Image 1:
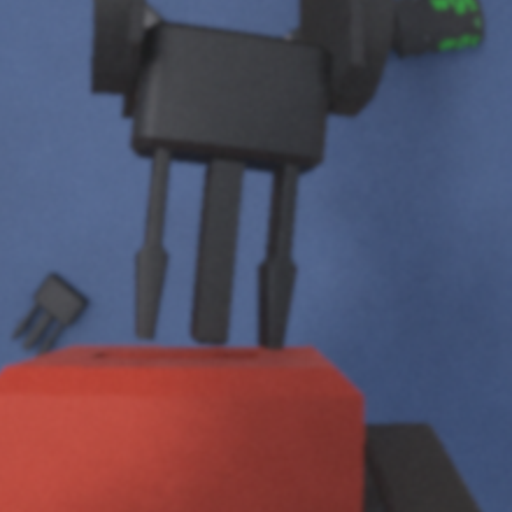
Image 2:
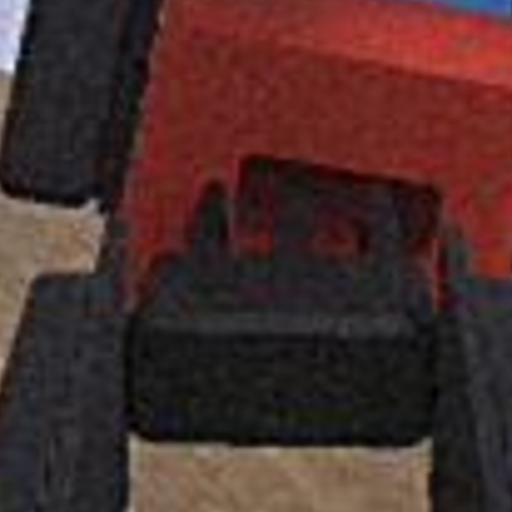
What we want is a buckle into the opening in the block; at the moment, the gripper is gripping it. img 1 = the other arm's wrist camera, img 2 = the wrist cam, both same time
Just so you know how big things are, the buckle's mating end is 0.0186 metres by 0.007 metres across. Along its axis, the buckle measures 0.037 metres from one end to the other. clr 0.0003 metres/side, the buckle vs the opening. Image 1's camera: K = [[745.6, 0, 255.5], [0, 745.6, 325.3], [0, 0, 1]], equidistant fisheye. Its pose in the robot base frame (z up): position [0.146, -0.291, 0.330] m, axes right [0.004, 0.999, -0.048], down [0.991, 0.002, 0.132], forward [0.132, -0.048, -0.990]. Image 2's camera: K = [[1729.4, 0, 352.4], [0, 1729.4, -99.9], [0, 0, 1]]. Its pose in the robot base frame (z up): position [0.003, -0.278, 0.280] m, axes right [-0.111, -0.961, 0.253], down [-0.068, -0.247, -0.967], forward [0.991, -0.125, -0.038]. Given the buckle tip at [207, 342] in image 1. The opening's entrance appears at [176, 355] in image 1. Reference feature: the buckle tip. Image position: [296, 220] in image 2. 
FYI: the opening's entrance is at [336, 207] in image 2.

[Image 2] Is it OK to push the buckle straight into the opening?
No. Swing the buckle's rear end 5° to the right, pivoting on its tip. Twist it 11° clockwise, as seen from its rear end. Shift the buckle 3.8 mm to the right. Then push it straight in.
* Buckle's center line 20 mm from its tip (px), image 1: [223, 173]
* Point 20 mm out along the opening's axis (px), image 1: [176, 182]
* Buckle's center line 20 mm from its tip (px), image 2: [287, 300]
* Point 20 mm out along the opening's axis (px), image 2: [355, 288]
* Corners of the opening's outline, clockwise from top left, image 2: [242, 150], [445, 187], [427, 264], [226, 228]
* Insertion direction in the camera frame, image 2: [-0.09, -0.15, 0.98]
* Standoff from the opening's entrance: 1.3 mm
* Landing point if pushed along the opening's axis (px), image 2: [295, 215]
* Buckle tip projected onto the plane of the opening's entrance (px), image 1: [207, 354]

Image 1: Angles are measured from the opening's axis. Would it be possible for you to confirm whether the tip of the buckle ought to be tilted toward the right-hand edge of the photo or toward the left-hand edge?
It ought to be tilted toward the right-hand edge.

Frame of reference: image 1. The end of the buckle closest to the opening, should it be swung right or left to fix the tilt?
It should be swung right.

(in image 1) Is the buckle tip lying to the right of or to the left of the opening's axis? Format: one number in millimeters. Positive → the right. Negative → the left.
3.7

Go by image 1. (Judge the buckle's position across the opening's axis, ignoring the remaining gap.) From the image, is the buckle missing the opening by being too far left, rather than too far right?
No
